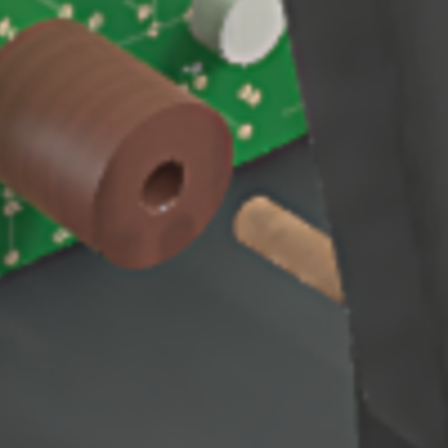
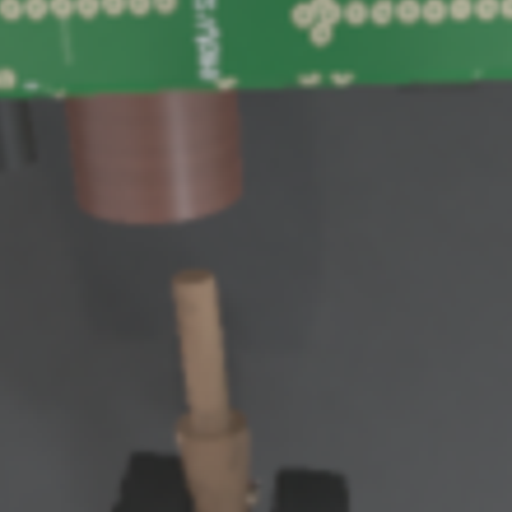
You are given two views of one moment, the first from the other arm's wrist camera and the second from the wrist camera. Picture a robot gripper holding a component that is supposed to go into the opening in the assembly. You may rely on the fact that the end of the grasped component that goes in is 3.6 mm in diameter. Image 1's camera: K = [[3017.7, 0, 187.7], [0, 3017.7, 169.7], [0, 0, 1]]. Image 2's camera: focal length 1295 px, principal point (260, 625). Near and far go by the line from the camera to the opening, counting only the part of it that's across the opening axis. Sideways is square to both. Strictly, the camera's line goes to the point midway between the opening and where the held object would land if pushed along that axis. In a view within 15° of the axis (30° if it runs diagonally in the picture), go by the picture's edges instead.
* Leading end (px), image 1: (251, 218)
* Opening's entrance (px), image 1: (163, 186)
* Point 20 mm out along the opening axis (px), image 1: (342, 308)
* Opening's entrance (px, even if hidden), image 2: (160, 192)
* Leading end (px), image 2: (193, 276)
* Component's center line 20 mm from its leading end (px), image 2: (217, 472)
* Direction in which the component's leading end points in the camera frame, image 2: [-0.09, -0.79, -0.61]
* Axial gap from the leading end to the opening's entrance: 7 mm
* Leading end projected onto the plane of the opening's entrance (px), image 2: (186, 192)
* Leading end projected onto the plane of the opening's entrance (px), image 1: (186, 175)
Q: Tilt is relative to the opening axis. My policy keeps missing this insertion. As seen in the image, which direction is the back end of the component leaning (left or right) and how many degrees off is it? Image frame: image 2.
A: Right, 2 degrees
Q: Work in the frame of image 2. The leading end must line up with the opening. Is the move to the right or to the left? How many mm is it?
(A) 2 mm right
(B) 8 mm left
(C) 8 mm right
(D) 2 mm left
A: D
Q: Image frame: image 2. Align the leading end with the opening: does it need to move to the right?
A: No
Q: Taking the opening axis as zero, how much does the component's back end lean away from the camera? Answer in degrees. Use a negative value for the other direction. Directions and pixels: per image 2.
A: 0
